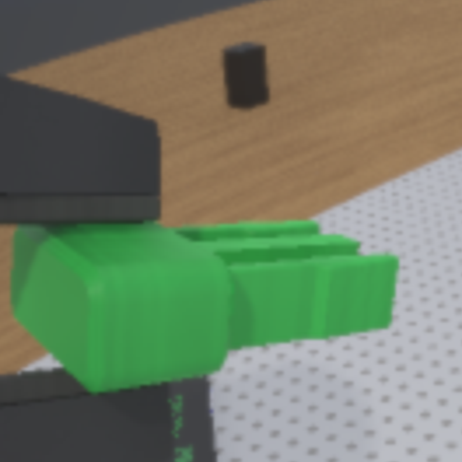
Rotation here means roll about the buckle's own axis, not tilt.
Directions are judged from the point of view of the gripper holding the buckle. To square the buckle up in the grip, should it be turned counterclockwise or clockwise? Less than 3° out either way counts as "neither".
Counterclockwise
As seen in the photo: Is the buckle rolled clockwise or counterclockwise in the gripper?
Clockwise
